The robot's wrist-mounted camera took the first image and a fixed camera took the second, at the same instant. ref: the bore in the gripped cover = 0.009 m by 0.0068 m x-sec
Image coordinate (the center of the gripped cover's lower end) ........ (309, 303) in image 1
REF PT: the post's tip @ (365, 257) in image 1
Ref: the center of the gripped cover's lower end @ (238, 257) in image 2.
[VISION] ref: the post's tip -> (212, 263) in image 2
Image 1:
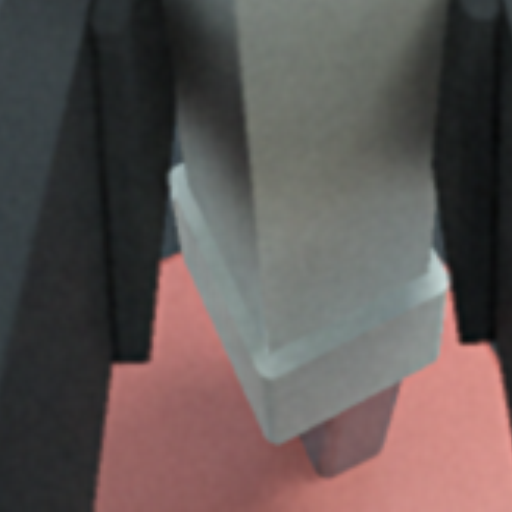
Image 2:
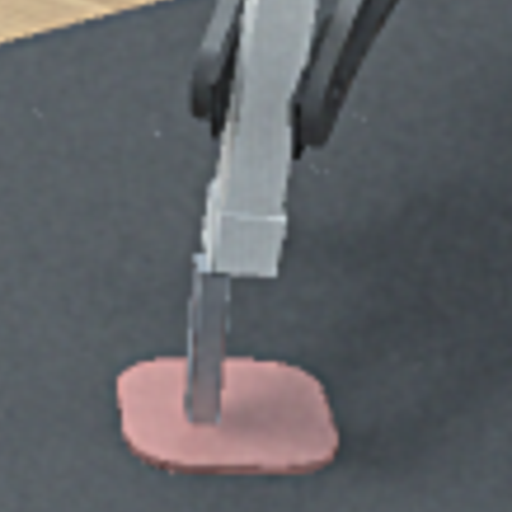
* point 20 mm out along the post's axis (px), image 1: (393, 113)
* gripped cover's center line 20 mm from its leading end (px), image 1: (303, 164)
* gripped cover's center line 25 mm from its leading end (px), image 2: (258, 134)
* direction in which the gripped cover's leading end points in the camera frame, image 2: [-0.11, 0.91, 0.41]
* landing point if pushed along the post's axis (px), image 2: (238, 260)
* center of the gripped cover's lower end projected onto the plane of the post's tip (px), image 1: (308, 307)
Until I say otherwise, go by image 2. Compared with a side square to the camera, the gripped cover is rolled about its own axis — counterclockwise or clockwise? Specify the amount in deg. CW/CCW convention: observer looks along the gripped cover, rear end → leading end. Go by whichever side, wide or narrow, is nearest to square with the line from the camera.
Can't tell exactly from this view: somewhere between 11° clockwise and 17° counterclockwise. A closer look or another angle would help.
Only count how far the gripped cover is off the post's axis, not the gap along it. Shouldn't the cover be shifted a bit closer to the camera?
Yes
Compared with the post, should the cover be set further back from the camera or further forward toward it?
Further forward
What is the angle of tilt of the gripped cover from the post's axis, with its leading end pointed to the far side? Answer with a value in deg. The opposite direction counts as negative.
+1
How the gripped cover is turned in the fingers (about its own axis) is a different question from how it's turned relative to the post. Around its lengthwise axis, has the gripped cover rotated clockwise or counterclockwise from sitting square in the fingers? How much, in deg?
counterclockwise, 24°
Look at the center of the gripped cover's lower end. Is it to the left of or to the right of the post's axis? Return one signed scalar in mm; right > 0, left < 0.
+4.6
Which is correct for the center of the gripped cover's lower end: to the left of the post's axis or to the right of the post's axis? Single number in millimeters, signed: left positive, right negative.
-4.6
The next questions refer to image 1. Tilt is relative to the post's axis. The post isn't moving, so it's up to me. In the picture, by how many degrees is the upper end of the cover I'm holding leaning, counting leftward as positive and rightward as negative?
4°
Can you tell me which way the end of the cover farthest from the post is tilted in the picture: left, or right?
Left
